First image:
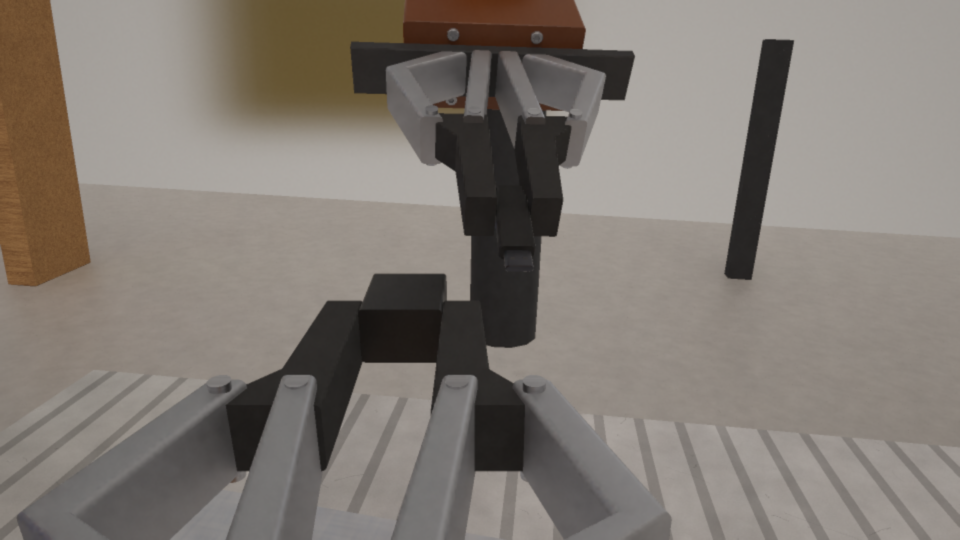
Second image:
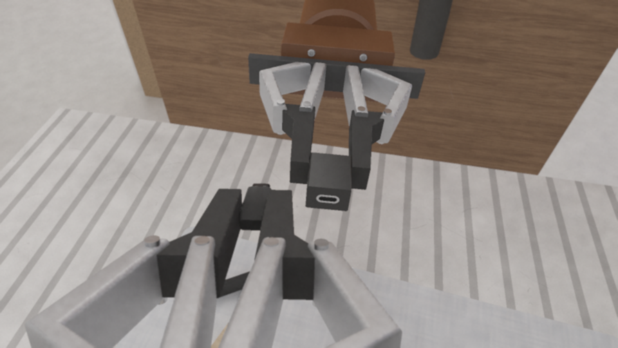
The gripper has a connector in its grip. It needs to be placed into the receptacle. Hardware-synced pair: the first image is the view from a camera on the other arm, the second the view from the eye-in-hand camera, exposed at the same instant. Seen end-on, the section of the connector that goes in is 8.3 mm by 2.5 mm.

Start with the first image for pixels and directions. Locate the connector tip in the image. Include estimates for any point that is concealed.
(519, 269)

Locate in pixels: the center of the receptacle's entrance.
(410, 297)

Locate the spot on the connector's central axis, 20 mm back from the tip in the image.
(513, 224)

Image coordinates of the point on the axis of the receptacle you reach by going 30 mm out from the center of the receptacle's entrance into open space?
(419, 260)

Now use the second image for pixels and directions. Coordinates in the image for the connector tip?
(261, 185)

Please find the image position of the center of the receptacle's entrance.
(327, 199)

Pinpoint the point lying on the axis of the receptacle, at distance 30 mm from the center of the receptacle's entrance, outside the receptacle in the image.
(324, 251)

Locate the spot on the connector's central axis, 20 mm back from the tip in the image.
(256, 205)

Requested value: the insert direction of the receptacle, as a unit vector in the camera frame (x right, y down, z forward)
[0.08, -0.69, 0.72]

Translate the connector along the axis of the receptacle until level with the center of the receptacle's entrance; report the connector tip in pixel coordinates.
(262, 181)

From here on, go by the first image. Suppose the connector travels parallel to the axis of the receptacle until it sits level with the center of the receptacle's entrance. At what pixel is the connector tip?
(520, 272)

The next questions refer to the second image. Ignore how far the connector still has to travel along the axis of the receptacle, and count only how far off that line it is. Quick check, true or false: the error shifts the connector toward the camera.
True

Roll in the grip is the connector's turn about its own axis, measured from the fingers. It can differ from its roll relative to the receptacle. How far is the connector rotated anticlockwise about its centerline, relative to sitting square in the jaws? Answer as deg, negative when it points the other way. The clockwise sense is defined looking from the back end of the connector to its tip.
0

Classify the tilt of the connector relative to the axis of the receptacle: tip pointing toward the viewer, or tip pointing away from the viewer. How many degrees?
22° away

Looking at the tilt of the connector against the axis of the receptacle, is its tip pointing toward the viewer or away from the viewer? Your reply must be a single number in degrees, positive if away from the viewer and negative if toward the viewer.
22

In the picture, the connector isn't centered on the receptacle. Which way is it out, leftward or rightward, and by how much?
Leftward, 31.8 mm

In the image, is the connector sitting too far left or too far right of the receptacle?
Left

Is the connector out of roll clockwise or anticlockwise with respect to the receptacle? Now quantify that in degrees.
3° anticlockwise

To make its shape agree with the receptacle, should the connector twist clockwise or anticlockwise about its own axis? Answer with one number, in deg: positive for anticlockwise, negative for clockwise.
-3

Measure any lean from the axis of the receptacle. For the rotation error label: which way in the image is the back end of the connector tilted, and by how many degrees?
Right, 2°

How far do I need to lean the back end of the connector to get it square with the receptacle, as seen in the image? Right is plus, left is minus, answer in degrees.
-2°

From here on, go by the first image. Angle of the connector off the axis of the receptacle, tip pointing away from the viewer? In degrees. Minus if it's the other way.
22

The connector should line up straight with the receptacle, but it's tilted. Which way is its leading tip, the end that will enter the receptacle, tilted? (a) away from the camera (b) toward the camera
a

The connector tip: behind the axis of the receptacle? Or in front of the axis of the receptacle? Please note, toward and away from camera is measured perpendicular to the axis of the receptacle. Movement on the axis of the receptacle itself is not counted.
In front
